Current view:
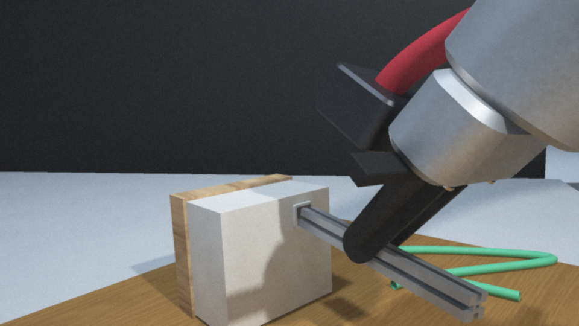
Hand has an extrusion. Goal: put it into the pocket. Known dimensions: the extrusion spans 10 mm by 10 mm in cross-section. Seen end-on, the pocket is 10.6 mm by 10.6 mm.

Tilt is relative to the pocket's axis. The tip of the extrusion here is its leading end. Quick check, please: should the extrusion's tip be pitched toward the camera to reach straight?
Yes
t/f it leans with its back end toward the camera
true
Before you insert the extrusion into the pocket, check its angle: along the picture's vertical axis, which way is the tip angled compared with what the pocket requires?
Up
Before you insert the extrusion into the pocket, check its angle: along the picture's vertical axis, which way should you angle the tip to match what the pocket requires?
Down
